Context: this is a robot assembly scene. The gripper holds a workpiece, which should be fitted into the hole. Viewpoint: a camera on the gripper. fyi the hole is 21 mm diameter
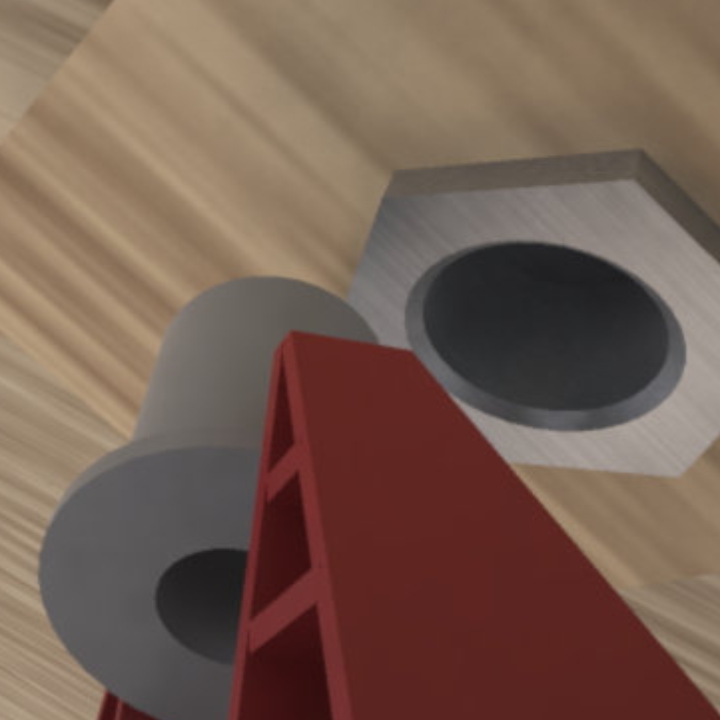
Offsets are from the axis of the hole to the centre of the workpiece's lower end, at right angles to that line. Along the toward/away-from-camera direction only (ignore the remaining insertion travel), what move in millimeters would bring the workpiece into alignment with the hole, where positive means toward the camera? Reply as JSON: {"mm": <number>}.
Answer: {"mm": 2.8}
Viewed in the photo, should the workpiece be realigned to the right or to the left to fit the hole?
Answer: Right
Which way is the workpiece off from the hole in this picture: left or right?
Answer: left
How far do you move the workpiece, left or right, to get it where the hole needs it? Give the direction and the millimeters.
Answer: 20.6 mm right
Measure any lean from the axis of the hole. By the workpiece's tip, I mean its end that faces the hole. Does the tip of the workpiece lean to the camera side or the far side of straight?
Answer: It leans to the far side, by 17°.
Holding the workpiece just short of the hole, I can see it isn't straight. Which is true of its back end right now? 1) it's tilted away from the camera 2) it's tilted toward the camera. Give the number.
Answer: 2
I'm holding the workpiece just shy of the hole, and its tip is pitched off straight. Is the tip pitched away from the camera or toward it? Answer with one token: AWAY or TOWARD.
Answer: AWAY
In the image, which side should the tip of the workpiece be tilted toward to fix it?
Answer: Right
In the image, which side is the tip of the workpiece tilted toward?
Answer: Left
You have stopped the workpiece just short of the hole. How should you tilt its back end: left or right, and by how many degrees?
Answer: Left, 13°
